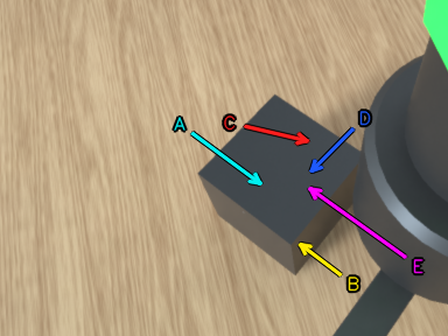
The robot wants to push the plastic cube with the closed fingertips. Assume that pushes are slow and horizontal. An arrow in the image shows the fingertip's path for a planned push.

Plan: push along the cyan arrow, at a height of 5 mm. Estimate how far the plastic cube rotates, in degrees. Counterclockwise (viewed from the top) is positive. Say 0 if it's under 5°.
0
